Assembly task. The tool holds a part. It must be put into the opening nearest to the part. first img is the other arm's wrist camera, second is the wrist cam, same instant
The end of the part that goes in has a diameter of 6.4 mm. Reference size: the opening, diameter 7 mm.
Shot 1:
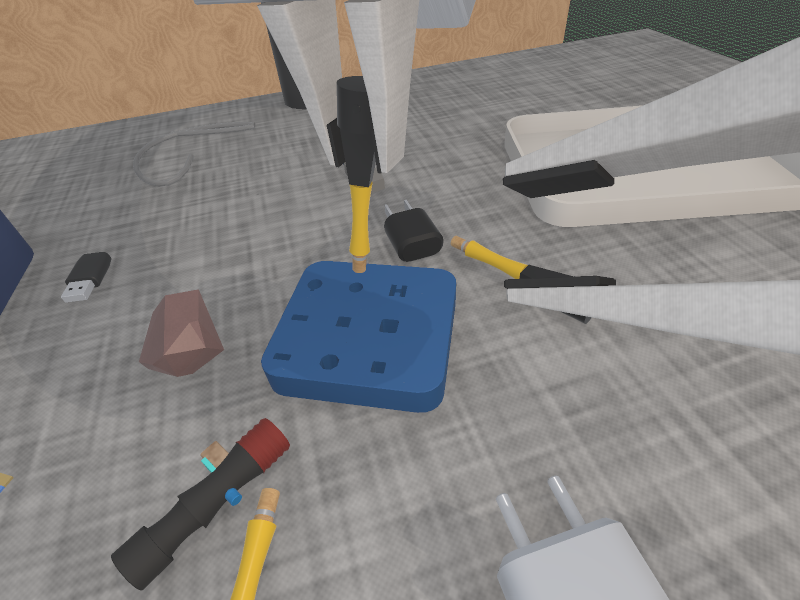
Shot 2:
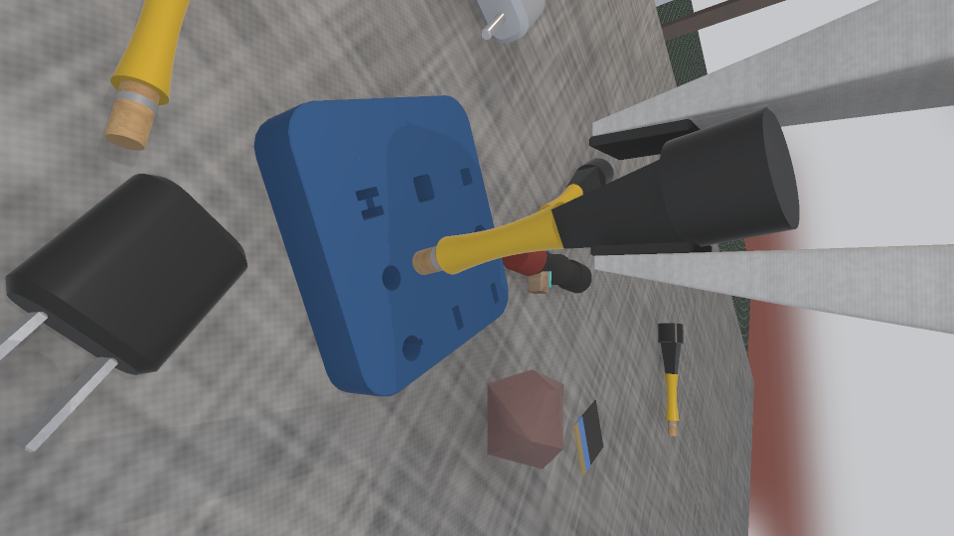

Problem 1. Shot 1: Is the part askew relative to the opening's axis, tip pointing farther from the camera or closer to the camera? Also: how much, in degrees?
2° closer
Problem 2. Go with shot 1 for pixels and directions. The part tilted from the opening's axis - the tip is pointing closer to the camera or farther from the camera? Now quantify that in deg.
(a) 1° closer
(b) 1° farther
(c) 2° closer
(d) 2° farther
c
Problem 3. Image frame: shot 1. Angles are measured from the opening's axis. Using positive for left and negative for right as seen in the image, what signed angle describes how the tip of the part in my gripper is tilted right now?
8°
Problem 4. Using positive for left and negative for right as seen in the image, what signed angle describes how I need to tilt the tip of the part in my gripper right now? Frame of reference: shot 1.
-8°
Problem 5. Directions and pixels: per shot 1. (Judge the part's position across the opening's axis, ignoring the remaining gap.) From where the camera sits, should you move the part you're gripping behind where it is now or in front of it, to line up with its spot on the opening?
Behind
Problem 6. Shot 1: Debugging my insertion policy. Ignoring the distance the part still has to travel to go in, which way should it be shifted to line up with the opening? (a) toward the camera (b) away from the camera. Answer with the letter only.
b
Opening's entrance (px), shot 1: (355, 287)
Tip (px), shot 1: (359, 269)
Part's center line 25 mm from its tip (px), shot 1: (360, 223)
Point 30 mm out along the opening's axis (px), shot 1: (347, 238)
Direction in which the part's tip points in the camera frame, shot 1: [-0.07, 0.75, 0.65]
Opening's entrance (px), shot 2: (391, 278)
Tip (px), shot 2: (421, 262)
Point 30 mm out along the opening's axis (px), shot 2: (480, 270)
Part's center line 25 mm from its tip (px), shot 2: (493, 244)
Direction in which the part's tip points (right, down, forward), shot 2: [-0.72, 0.16, 0.67]
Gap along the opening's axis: 12 mm
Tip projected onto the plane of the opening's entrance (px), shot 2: (388, 266)
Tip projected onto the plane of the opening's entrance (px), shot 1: (362, 288)
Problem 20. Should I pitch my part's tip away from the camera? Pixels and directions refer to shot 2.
No.
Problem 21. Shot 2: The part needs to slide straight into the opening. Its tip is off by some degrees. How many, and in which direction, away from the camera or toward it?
7 degrees, away from the camera.
